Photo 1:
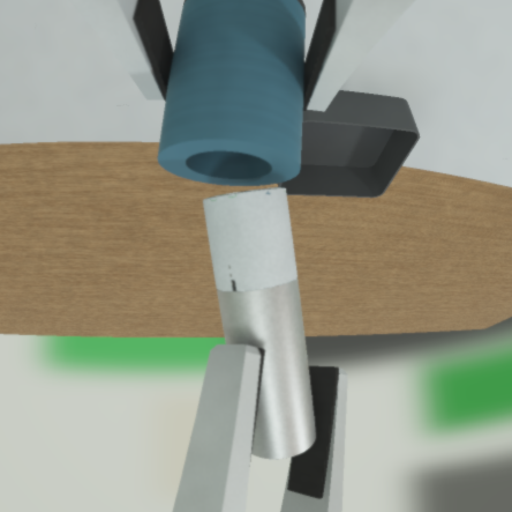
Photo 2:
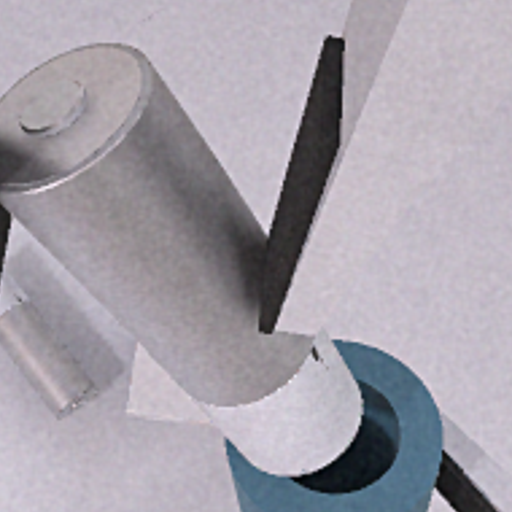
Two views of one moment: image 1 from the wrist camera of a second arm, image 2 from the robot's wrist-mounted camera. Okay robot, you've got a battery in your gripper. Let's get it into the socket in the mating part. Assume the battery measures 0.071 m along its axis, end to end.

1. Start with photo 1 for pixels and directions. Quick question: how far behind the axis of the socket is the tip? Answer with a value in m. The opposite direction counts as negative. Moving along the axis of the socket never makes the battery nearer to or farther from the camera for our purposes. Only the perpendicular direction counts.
0.0036
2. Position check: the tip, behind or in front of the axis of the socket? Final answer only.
Behind
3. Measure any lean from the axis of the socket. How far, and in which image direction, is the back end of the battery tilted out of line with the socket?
12.6° to the right
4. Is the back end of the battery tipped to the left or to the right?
right
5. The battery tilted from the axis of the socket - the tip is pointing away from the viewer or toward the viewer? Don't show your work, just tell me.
Toward
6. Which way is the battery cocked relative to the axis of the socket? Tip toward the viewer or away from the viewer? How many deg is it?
Toward, 12.2°
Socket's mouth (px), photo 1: (228, 166)
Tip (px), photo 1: (244, 192)
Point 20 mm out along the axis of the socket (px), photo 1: (222, 246)
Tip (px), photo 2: (297, 416)
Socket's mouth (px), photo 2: (334, 432)
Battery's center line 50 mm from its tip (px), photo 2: (149, 223)
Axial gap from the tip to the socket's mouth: 0.0055 m
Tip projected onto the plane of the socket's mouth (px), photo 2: (299, 431)
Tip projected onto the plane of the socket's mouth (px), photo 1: (245, 172)
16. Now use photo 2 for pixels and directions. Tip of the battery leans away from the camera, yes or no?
No
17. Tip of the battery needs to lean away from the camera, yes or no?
Yes
